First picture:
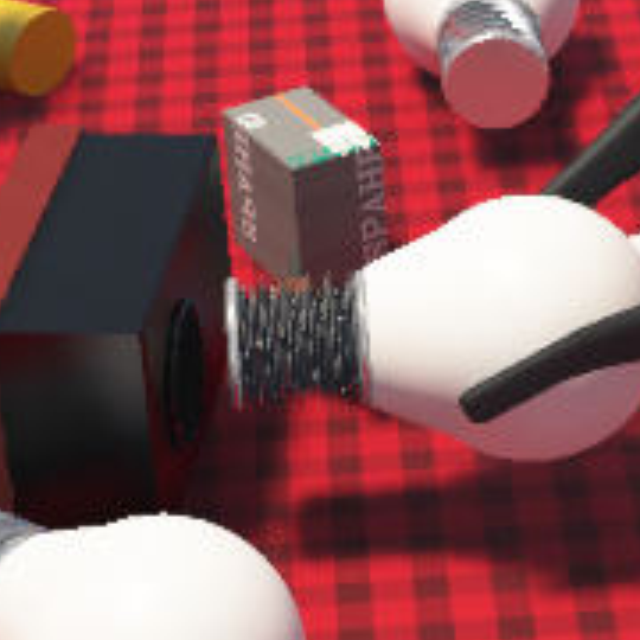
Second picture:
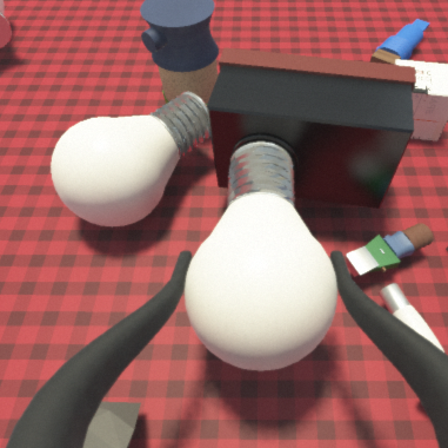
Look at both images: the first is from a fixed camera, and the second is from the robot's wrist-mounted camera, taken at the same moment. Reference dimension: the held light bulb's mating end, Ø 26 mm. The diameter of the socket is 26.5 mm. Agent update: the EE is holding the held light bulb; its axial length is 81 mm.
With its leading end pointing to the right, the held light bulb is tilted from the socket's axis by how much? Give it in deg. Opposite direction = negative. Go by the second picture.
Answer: -10
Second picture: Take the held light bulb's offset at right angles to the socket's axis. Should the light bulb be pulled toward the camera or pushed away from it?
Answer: pushed
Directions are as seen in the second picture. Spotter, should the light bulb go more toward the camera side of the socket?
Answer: No
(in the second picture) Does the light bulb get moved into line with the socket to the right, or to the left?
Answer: right
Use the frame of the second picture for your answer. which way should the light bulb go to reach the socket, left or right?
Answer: right
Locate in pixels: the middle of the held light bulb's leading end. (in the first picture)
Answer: (229, 344)
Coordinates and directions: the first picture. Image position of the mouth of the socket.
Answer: (190, 376)
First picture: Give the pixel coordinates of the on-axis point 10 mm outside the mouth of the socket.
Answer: (242, 377)
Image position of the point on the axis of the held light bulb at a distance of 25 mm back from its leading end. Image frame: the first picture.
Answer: (362, 337)
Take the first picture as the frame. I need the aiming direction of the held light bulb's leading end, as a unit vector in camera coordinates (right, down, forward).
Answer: [-1.00, 0.06, 0.01]
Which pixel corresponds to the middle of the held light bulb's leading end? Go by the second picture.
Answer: (261, 164)
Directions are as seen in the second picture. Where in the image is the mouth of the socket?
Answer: (264, 162)
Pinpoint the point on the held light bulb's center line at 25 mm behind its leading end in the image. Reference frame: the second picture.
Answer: (261, 214)
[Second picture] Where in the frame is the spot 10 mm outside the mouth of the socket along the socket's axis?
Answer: (260, 179)
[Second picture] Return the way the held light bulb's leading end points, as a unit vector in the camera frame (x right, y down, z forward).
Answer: [0.00, -0.87, 0.50]
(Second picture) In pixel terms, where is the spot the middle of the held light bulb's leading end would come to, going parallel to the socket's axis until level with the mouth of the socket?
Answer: (264, 150)
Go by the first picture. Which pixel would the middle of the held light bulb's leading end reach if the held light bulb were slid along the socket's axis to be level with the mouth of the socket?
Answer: (186, 344)
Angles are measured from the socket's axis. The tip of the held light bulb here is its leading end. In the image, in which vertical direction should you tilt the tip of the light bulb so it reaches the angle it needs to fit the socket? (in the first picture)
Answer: Up
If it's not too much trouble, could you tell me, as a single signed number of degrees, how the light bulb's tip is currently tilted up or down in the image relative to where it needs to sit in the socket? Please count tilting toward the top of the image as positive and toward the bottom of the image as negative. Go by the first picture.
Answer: -4°
